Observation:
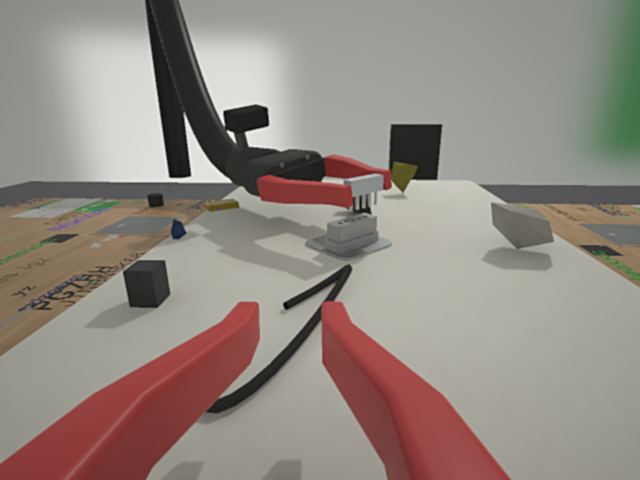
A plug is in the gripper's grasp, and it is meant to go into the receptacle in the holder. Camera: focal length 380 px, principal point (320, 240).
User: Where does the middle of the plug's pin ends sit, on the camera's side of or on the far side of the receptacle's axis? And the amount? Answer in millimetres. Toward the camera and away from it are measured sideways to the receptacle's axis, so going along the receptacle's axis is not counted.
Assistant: Can't tell exactly from this view: somewhere between 5.0 mm to the camera's side and 8.0 mm to the far side. A closer look or another angle would help.
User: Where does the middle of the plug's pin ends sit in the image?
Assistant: (363, 207)
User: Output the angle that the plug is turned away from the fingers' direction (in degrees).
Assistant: 91°
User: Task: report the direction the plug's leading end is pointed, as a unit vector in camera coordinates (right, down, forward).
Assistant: [0.02, 0.94, 0.34]
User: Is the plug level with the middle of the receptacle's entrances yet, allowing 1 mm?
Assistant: no
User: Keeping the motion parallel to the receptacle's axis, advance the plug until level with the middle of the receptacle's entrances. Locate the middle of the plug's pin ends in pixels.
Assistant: (363, 219)
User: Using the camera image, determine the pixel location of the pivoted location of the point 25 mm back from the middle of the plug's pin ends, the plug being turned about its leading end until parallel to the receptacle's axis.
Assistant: (364, 179)
